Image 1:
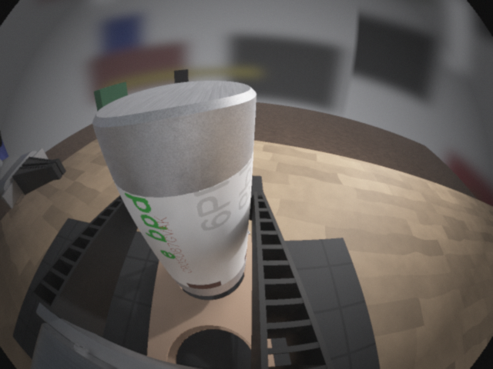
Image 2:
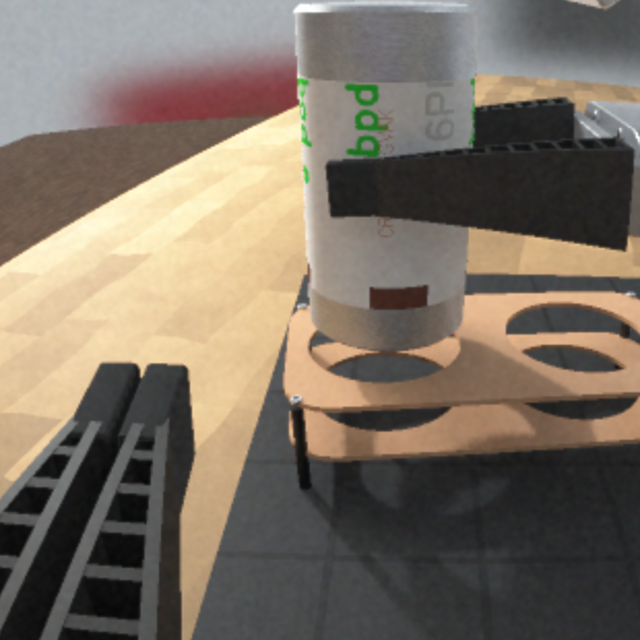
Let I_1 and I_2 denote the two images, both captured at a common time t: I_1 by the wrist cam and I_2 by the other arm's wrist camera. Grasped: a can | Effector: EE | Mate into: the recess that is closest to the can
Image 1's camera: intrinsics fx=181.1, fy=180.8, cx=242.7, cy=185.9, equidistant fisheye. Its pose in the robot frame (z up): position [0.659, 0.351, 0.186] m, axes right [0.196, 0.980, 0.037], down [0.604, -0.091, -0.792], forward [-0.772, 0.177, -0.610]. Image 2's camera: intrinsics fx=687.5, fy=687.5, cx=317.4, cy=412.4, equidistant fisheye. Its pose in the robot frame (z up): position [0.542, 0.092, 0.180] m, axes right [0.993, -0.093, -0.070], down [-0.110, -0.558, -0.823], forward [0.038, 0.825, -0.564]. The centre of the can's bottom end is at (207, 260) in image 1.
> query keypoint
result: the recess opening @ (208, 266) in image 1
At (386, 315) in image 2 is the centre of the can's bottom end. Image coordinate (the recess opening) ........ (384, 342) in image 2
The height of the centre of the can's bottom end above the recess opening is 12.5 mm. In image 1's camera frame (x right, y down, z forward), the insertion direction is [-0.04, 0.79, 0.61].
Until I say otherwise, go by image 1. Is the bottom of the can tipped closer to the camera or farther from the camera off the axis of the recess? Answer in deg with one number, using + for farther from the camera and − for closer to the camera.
1
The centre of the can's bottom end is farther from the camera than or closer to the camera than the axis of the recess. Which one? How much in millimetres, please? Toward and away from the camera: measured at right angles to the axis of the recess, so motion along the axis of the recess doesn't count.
1 mm closer
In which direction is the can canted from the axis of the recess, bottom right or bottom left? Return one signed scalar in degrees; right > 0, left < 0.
1
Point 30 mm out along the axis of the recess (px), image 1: (204, 247)
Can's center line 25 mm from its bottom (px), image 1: (202, 244)
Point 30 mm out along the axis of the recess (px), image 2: (382, 276)
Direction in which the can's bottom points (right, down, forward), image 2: [0.04, 0.81, 0.58]
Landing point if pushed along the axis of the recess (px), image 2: (387, 342)
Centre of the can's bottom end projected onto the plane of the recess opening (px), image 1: (208, 267)
